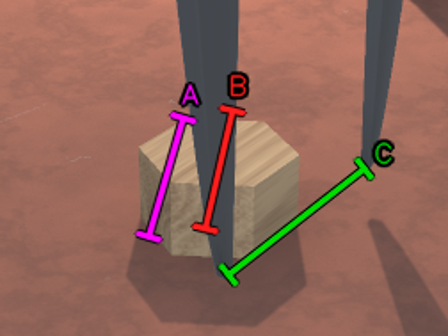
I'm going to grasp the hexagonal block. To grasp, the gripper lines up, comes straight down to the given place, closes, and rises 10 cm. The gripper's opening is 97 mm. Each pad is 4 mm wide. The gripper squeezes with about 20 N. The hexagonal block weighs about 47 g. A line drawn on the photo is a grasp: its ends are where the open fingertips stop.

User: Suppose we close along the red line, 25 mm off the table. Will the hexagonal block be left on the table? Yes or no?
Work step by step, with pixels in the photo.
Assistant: Open fingertips: (205, 228) and (232, 110)
Way in: clear.
The fingers overlap it by 6 mm from their tips.
Width at the pads: 53 mm
Once gripped, the pads press on it head-on.
Weight: about 47 g
Center of mass: (218, 186), 0 mm horizontally from the middle of where it's gripped
The pads can hold that.
Answer: No
